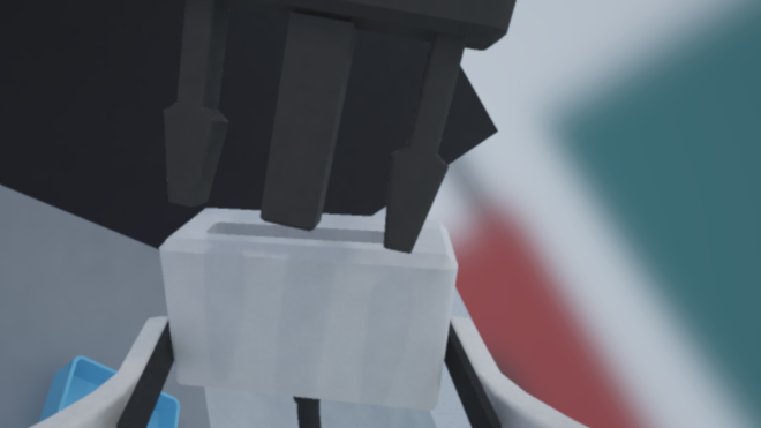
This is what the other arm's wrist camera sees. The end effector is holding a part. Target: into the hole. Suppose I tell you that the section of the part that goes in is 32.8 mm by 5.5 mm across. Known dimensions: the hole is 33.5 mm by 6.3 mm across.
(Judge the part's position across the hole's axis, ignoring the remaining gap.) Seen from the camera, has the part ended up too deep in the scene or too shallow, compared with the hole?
Too shallow

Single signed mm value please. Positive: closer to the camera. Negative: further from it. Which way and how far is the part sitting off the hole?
19

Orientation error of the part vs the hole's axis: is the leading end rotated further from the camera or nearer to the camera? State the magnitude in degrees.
6 degrees nearer

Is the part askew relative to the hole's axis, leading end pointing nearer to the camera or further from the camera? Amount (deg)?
6 degrees nearer

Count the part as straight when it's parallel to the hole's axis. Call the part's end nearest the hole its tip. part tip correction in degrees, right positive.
10

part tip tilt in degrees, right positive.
-10
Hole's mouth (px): [308, 232]
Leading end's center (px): [290, 223]
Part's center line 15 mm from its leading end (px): [313, 92]
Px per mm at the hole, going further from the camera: 1.9
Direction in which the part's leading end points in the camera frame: [-0.18, 0.93, 0.33]

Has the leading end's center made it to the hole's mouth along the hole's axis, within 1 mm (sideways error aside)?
No
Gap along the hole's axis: 8 mm
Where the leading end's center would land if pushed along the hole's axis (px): [291, 281]
